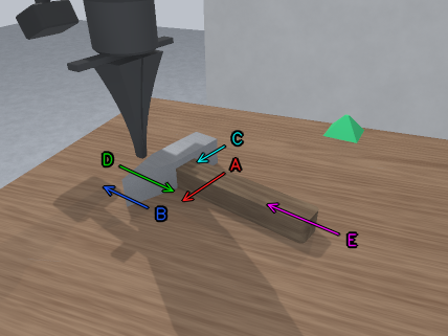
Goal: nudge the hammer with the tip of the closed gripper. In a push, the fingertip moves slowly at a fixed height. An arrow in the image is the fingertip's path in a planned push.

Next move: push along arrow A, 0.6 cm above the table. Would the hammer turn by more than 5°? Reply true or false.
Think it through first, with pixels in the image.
The push goes from (224, 173) to (183, 200).
In the image, it goes mostly left.
The center of mass is at (182, 165). Projected to the push's height, it's at (182, 173).
The push's line passes below the center of mass.
Pushing left, below the center of mass, turns it clockwise.
Answer: true
